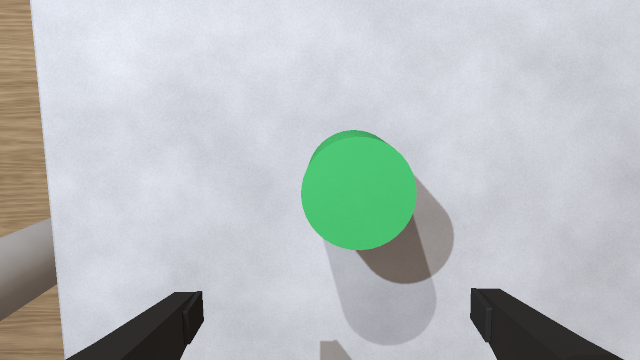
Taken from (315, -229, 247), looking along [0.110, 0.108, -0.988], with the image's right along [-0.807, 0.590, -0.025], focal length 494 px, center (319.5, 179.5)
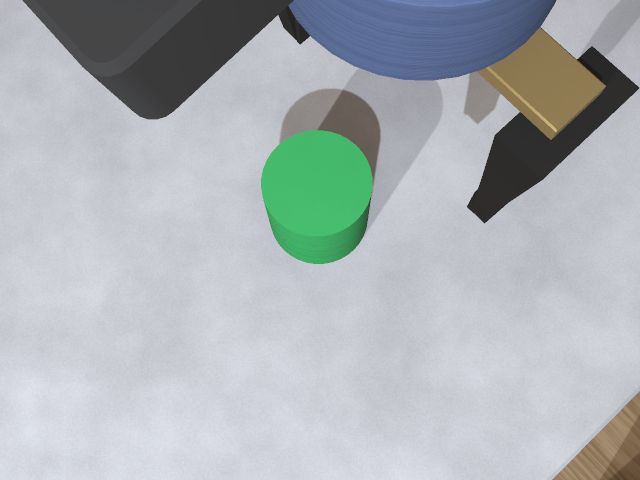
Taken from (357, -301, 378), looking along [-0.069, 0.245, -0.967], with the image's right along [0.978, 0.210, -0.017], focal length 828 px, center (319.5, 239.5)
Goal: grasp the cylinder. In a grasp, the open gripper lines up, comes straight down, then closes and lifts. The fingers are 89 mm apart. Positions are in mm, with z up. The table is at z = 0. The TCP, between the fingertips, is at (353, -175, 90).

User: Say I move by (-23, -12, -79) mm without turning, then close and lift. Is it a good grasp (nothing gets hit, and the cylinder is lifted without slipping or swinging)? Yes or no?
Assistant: Yes

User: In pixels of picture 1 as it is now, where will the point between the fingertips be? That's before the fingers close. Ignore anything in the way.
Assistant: (359, 192)

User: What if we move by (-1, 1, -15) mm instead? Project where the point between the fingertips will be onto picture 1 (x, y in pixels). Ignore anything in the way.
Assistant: (340, 289)

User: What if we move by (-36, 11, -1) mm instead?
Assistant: (443, 267)
